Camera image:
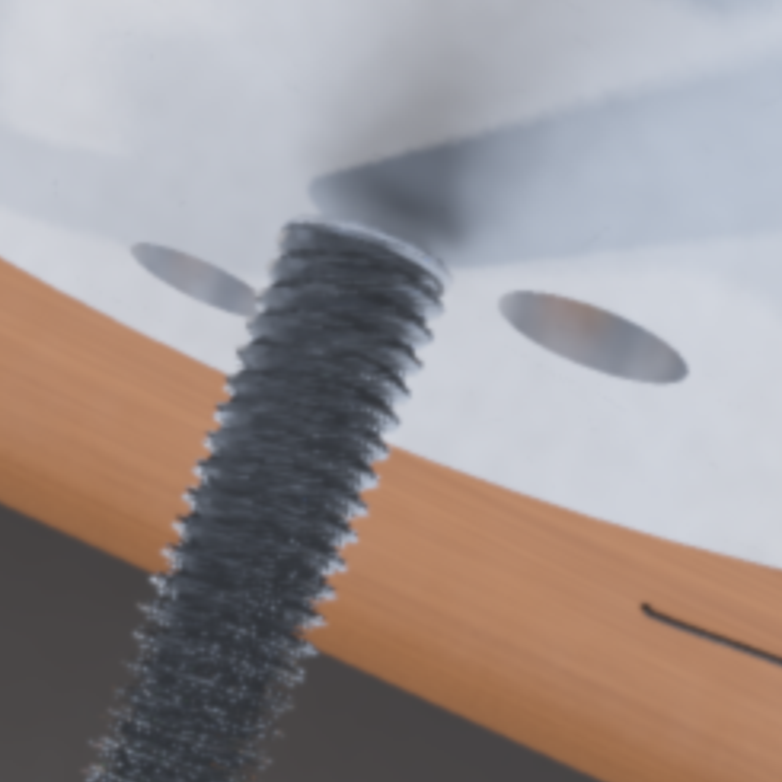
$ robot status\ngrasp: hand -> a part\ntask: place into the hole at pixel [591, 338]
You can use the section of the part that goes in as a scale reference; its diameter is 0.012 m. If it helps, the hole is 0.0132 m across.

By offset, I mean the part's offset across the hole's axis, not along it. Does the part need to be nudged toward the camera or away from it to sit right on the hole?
Away from it
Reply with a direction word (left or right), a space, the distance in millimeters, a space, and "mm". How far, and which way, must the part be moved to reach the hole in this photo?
right 15.4 mm
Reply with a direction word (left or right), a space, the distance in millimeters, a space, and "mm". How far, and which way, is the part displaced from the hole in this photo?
left 15.4 mm
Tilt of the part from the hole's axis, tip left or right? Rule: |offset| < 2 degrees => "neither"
left
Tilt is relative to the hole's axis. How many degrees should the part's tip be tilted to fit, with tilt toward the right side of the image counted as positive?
5°
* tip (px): (368, 251)
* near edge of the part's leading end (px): (373, 225)
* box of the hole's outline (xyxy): [497, 290, 688, 384]
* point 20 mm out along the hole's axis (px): (460, 616)
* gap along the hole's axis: 1.7 mm
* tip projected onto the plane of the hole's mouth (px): (379, 227)
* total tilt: 5 degrees
